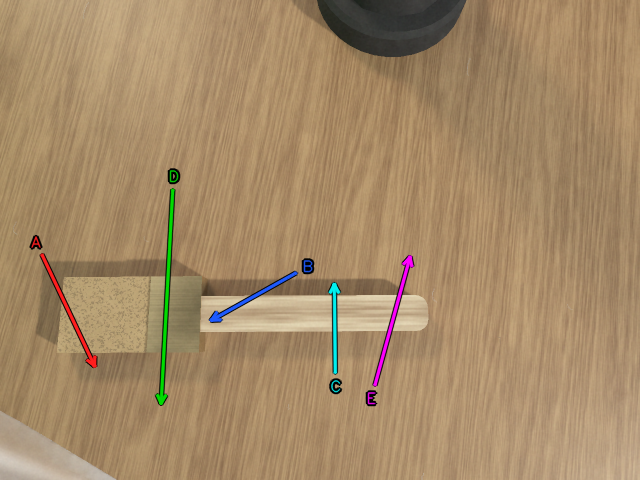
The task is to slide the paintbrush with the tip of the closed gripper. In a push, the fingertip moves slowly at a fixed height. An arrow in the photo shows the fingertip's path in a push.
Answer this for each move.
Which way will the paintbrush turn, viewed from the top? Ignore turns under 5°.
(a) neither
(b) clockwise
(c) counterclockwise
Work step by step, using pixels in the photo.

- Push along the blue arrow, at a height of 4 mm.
Center of mass: [215, 314]
Path: [295, 273] to [211, 320]
Looking along the push, its line passes 1 mm left of the center of mass.
The fingertip meets that side 61° from head-on, so it slides along it, and the force ends up left of the center of mass.
That turns it clockwise.
Answer: b
